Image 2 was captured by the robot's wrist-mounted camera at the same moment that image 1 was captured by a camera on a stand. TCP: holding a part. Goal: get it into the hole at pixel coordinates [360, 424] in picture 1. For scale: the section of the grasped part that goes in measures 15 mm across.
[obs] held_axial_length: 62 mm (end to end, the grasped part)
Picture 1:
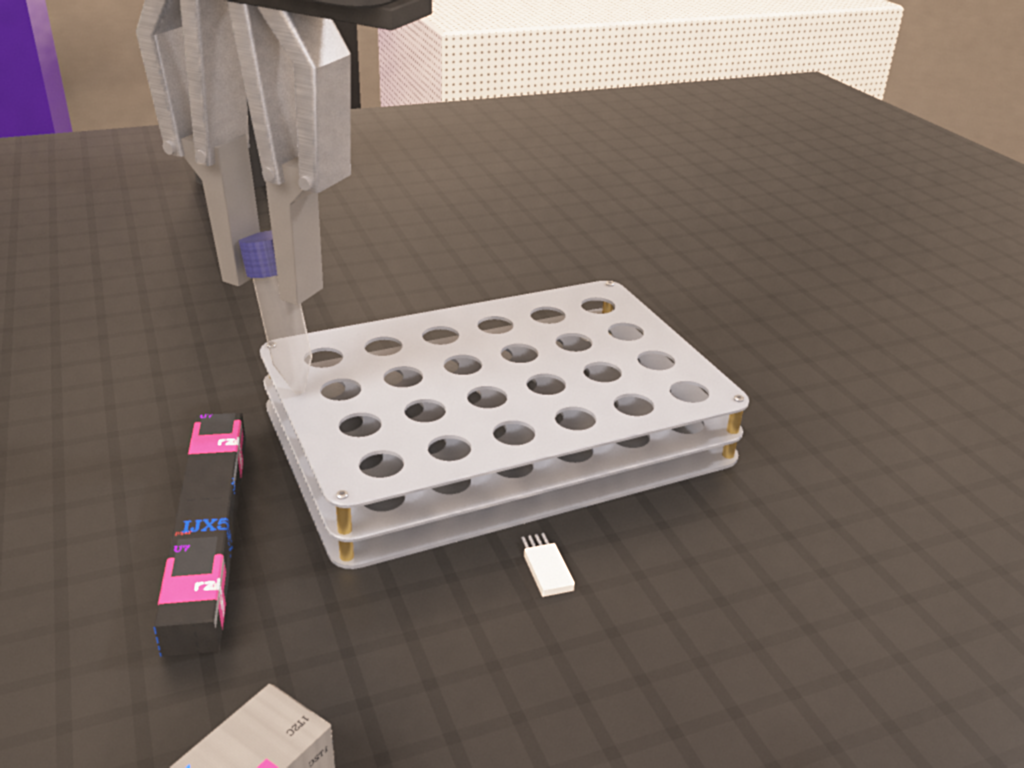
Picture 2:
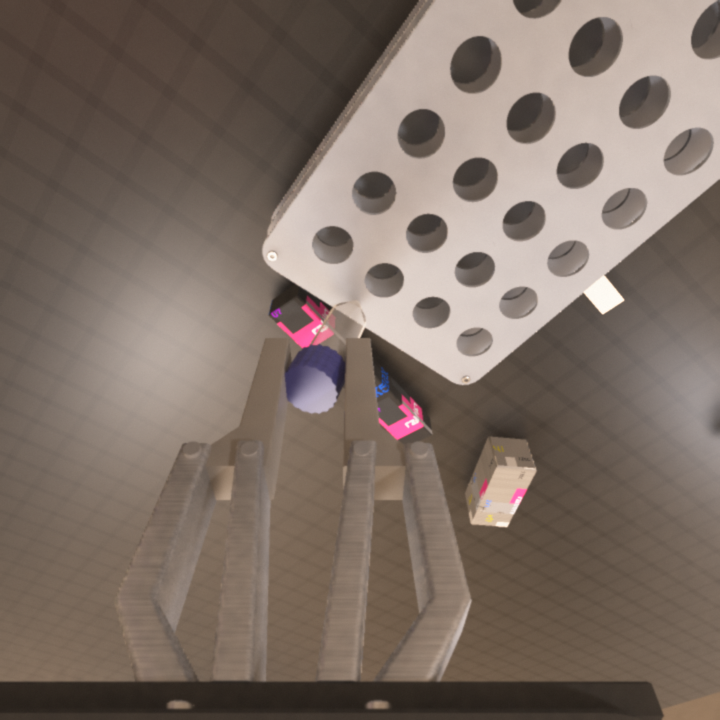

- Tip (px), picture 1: [299, 392]
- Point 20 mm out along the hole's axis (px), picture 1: [357, 379]
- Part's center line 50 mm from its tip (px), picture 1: [271, 267]
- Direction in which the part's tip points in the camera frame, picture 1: [0.13, 0.92, 0.36]
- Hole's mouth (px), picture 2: [431, 312]
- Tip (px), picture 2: [355, 304]
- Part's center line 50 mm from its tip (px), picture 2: [320, 369]
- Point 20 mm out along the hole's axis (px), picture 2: [437, 341]
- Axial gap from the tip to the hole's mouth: 0.6 mm
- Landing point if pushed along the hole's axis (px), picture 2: [355, 303]
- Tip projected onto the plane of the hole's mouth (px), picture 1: [299, 393]
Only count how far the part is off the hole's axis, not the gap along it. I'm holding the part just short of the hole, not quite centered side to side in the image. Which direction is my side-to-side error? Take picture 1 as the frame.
Leftward.
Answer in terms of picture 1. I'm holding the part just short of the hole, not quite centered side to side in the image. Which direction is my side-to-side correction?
Rightward.
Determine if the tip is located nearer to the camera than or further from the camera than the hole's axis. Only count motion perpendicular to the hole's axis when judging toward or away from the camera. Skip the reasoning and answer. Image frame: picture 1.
Further
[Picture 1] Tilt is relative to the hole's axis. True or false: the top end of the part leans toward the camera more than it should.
False
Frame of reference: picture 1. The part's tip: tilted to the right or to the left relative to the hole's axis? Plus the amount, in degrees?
Right, 7°
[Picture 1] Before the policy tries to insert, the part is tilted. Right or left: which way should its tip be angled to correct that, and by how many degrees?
Left, 7 degrees
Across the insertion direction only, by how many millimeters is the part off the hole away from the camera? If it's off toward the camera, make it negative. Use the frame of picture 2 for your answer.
-8.6 mm
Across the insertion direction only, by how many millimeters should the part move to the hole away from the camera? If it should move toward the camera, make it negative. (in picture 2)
+8.6 mm
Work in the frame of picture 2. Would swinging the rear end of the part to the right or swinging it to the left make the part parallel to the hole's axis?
Right
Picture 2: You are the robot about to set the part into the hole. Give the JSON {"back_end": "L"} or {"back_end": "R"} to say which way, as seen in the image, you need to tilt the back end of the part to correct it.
{"back_end": "R"}
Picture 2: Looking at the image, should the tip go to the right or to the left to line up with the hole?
Right
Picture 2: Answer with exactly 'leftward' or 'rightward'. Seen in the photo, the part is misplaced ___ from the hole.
leftward
